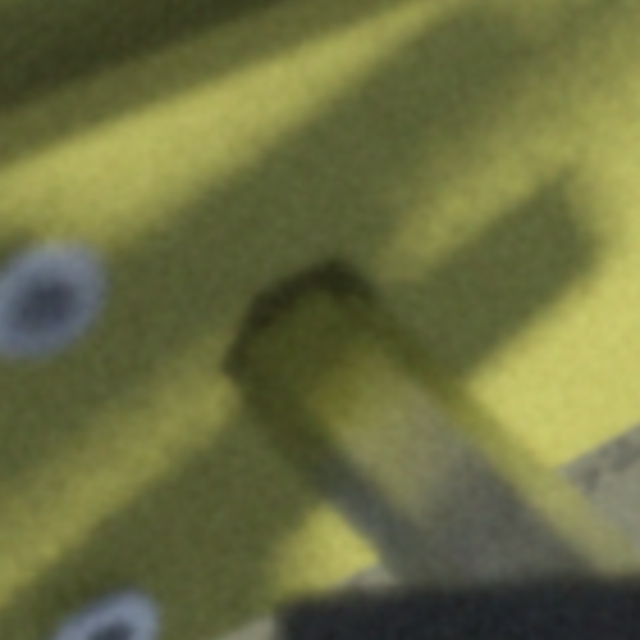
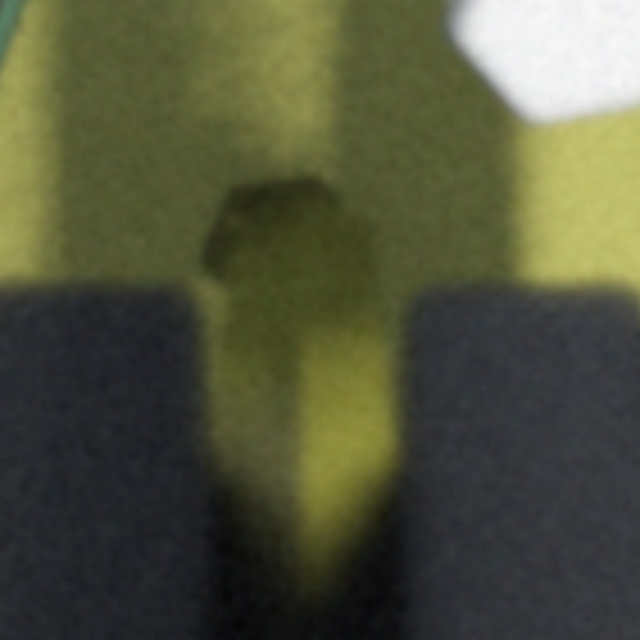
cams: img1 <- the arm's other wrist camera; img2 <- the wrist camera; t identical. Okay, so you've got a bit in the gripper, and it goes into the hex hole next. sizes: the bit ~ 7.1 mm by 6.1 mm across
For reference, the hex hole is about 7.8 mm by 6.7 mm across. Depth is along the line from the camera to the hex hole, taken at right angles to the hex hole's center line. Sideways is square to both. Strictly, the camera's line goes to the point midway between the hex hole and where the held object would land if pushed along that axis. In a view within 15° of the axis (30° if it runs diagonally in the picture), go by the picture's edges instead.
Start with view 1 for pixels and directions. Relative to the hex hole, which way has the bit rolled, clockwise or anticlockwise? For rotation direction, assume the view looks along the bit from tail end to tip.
anticlockwise

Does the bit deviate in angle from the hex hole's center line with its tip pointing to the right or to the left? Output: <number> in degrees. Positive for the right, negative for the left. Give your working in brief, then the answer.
Tip at [304, 348]
10 mm back along its center line: [453, 502]
If it were straight, that would be at [450, 504]
The difference has a component of 3.0 px to the right
At about 26.39 px/mm, that's 3.0 / 26.39 = 0.1 mm
Its tail end leans asin(0.1 / 10) = 1° that way, so its tip points to the left
=> -1

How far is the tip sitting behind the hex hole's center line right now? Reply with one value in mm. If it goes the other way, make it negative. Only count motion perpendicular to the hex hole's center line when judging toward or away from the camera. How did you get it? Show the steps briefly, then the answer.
View 1: tip at [304, 348], hex hole at [301, 332]
View 2: tip at [301, 257], hex hole at [285, 250]
Let g be the gap along the axis, d the offset away from view 1's camera, and s the offset to the right in view 1
s ≈ -0.4 mm
In view 1 it looks 0.6 mm out along the axis: 0.8 g + 0.61 d = 0.6
In view 2 it looks 0.7 mm across the axis (right is positive): 1.0 d - 0.1 s = 0.7
Solving: g = 0.2 mm, d = 0.7 mm
=> 0.7
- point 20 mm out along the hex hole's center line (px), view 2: [282, 449]
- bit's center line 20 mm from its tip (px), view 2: [303, 453]
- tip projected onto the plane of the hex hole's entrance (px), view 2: [301, 256]
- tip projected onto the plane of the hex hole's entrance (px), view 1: [301, 345]

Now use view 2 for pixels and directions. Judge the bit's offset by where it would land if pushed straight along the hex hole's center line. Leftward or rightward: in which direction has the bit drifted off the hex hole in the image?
Rightward

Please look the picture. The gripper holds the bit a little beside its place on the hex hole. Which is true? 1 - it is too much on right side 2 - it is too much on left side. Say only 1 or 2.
1
